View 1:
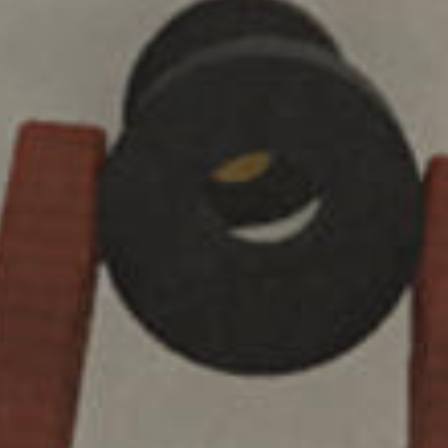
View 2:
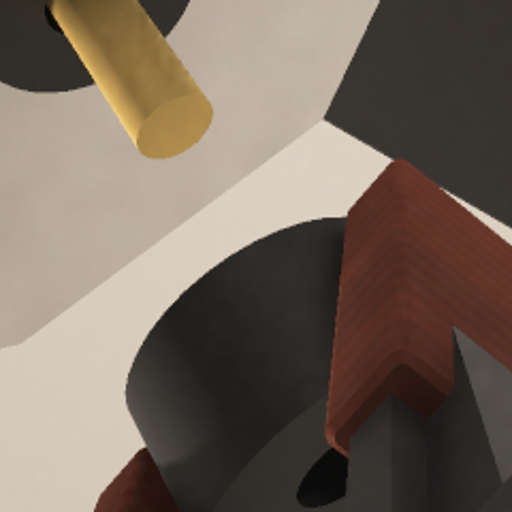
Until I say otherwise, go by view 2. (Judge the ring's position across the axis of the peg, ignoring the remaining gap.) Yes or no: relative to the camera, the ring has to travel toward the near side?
Yes

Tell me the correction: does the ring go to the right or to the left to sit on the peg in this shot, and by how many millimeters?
To the right, 2.8 millimeters

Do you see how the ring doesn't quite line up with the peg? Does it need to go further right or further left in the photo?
It needs to go further right.

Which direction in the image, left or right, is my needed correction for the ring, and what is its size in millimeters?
Right, 2.8 mm
